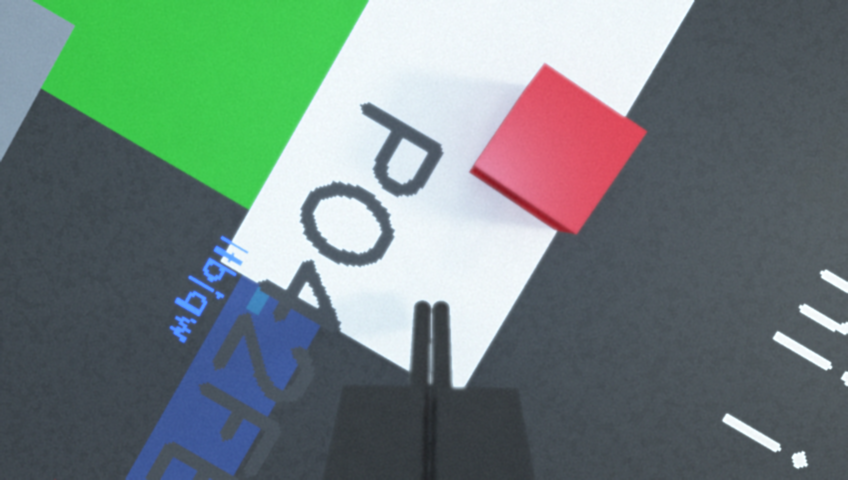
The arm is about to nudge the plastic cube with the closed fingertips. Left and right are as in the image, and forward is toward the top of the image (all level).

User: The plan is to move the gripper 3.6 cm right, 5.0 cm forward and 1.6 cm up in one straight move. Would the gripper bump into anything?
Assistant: Yes

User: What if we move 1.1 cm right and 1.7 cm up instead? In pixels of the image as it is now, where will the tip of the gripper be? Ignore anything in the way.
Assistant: [485, 329]

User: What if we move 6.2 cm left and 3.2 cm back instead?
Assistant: [164, 451]

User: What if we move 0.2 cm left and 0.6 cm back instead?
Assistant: [424, 343]

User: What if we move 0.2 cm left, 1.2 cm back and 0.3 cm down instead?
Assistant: [423, 367]
